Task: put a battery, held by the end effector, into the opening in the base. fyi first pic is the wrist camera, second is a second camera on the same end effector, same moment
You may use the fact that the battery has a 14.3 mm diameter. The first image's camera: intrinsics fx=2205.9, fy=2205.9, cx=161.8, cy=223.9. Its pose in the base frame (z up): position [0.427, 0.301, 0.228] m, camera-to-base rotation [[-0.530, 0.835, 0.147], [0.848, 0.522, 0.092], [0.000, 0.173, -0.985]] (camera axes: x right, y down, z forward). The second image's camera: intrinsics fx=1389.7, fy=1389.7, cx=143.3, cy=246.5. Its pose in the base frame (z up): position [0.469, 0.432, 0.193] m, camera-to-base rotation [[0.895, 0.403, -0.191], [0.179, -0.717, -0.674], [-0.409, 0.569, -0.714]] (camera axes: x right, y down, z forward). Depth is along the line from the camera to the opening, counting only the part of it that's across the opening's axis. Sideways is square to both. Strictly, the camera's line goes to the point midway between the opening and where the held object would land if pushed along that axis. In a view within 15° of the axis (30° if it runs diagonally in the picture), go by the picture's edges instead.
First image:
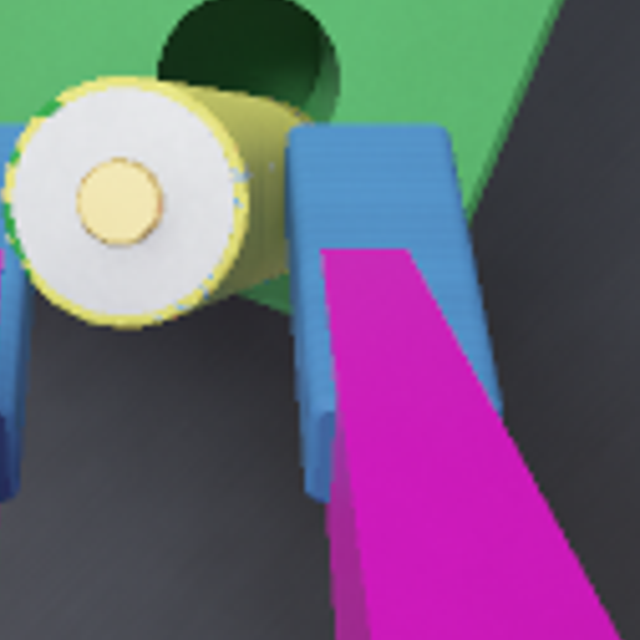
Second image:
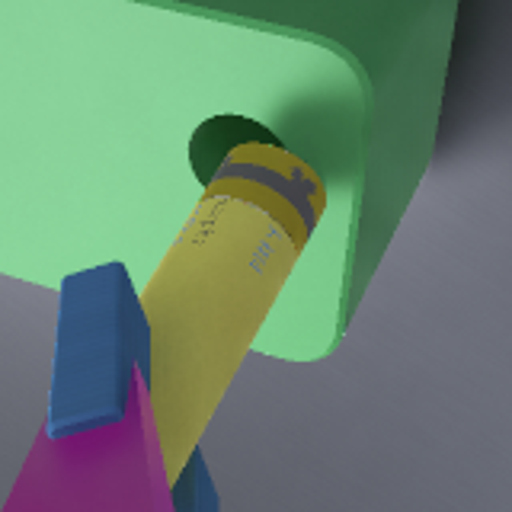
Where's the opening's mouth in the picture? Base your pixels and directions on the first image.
[248, 81]
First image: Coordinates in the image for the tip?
[253, 188]
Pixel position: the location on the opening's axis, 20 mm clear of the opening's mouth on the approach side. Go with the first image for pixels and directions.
[259, 112]
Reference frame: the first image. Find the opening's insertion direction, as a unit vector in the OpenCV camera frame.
[0.00, -0.17, 0.98]
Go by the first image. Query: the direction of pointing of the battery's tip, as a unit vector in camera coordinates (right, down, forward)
[0.19, -0.03, 0.98]
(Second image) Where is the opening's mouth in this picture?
[239, 162]
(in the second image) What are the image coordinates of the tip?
[276, 182]
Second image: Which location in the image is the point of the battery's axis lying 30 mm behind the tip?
[171, 360]
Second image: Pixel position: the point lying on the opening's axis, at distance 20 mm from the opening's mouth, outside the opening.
[181, 248]
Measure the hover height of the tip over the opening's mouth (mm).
6.1 mm
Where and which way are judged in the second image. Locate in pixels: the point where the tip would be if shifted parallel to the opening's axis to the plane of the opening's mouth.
[292, 157]
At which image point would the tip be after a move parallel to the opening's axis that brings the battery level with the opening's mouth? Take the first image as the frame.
[250, 176]
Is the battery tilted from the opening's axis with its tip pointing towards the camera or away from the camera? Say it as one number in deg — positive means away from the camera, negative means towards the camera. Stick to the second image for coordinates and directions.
-13
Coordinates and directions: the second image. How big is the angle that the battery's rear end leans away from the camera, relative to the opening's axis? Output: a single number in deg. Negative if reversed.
+13
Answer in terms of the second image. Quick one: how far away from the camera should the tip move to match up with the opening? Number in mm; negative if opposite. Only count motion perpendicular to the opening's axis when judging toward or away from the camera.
+5.7
